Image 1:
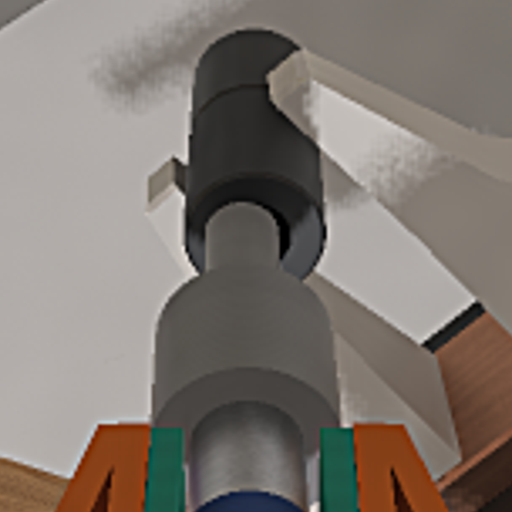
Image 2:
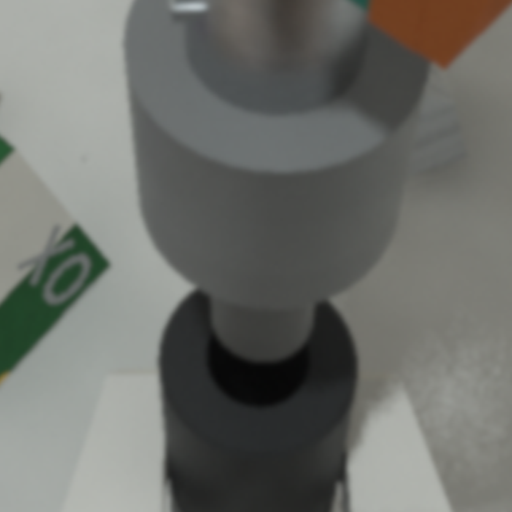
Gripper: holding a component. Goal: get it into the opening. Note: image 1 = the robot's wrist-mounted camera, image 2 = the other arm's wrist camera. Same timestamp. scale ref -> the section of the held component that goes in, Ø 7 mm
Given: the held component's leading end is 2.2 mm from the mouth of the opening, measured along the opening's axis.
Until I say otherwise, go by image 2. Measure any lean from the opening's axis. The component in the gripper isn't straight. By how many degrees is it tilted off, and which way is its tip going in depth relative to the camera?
2°, tip away from the camera
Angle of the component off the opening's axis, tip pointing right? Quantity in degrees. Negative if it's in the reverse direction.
0
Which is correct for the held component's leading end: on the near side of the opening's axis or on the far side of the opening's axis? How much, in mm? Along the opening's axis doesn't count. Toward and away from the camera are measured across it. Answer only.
2 mm to the far side
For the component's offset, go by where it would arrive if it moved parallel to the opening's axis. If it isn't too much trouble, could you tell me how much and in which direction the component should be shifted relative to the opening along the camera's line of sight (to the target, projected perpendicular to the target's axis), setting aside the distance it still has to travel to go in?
2 mm toward the camera
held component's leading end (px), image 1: x=241, y=232
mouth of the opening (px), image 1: x=254, y=236
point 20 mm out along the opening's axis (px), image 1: x=254, y=355
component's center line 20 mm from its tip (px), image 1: x=244, y=358
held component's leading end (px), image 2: x=261, y=315
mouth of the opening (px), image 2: x=257, y=357
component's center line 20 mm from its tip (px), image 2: x=269, y=163
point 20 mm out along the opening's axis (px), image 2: x=265, y=206
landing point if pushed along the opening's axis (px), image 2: x=261, y=329
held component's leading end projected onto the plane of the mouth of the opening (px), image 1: x=241, y=221
